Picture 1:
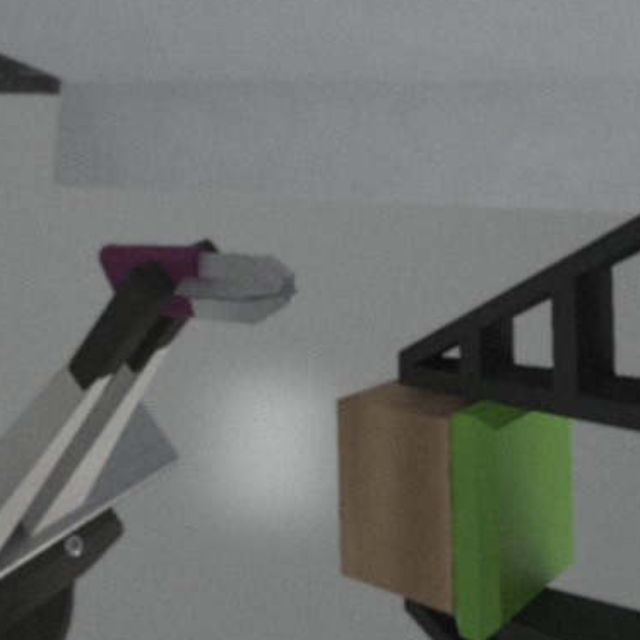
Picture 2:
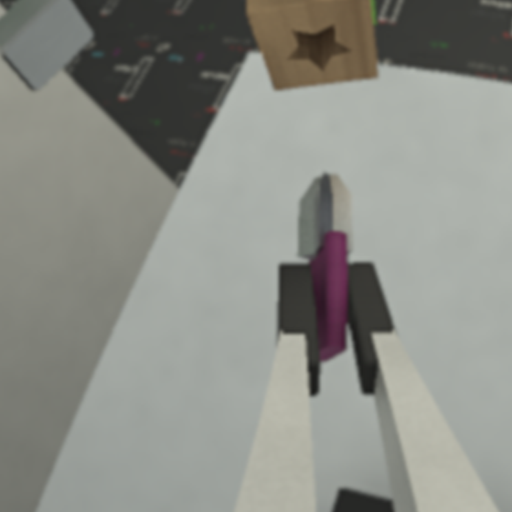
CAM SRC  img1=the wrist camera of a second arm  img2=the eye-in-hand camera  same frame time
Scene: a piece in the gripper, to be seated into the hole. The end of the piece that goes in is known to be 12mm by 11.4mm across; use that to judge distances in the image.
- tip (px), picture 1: [288, 287]
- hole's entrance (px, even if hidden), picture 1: [383, 464]
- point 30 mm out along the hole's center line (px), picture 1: [236, 429]
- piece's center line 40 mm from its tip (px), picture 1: [120, 278]
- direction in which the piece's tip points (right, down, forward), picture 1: [0.77, -0.04, -0.64]
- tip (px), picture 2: [327, 177]
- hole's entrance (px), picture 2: [317, 47]
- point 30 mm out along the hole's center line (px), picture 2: [325, 170]
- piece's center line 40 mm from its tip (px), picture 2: [326, 352]
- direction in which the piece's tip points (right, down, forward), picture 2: [0.05, -0.88, 0.47]
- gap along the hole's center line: 16 mm
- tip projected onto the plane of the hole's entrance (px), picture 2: [324, 122]
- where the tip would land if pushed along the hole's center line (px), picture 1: [370, 294]

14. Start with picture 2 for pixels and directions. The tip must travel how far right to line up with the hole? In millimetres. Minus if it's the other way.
0

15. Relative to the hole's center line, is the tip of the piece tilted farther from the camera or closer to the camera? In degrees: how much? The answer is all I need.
farther, 1°

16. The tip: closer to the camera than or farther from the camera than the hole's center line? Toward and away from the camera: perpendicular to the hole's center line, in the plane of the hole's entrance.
farther

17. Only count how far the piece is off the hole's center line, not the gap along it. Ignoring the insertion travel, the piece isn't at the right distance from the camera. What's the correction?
Bring it closer to the camera.

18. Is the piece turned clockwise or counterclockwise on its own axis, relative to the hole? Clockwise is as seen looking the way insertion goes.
clockwise

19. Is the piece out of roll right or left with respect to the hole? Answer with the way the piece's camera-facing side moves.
right

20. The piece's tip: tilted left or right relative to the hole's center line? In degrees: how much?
right, 2°

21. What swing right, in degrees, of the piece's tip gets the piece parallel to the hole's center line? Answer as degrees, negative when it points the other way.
-2
